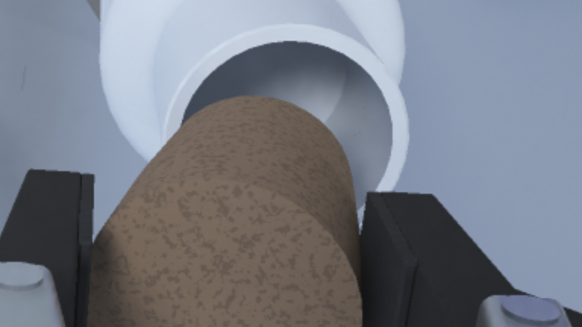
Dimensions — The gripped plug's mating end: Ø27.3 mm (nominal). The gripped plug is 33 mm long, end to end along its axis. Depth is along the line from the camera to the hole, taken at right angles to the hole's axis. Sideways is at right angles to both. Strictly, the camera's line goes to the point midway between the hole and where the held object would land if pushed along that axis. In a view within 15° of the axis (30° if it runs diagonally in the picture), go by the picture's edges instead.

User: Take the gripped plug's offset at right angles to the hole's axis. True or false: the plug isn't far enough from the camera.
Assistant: False
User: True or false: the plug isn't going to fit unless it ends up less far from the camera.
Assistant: True
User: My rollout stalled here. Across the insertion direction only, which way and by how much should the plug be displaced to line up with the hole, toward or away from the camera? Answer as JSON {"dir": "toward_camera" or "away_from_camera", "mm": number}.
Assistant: {"dir": "toward_camera", "mm": 1.5}
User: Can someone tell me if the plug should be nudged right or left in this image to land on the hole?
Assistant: It should be nudged right.
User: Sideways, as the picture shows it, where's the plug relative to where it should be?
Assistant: Too far left
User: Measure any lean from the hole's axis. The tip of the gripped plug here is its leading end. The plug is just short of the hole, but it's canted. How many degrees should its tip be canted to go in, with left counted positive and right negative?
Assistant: +12°
